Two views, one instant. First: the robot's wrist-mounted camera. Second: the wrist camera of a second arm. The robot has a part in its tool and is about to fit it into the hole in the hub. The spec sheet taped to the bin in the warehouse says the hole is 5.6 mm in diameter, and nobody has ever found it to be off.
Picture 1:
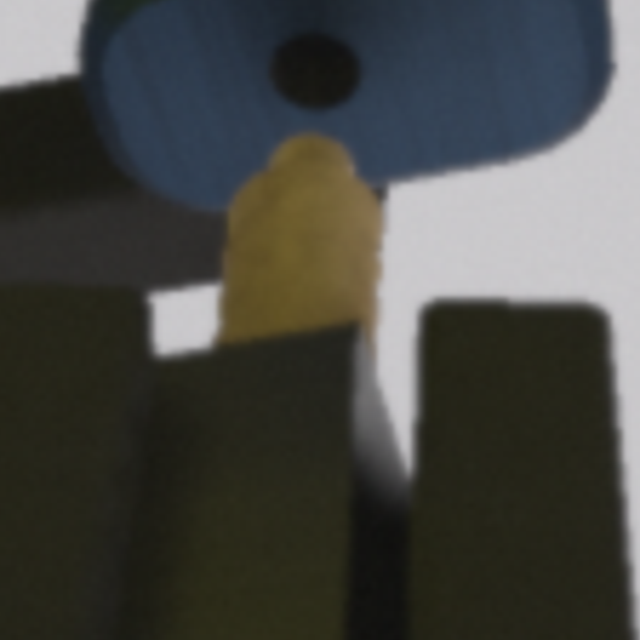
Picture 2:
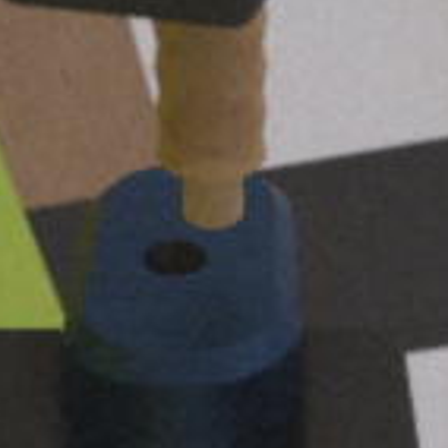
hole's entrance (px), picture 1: (315, 72)
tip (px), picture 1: (311, 167)
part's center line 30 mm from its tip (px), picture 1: (279, 529)
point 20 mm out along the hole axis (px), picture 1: (296, 279)
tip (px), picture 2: (213, 213)
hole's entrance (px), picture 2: (175, 257)
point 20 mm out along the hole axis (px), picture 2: (167, 40)
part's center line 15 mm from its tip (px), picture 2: (210, 45)
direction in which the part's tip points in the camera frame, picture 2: [0.00, 0.85, 0.53]
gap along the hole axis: 5 mm
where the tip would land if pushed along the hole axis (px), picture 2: (214, 263)
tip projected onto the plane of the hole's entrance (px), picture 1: (315, 120)

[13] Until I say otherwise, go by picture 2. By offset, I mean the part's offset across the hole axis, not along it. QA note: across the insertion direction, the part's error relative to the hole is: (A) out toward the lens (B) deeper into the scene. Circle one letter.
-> A

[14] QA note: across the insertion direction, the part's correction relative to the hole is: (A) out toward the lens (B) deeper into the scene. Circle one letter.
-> B

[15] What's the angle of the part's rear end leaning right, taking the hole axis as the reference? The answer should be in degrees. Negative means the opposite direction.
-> 0.0

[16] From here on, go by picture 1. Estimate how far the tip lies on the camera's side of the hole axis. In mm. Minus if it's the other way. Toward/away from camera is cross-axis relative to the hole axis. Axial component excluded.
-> -3

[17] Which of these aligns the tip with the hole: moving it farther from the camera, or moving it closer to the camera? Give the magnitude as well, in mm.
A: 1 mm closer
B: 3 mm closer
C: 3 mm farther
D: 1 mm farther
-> B
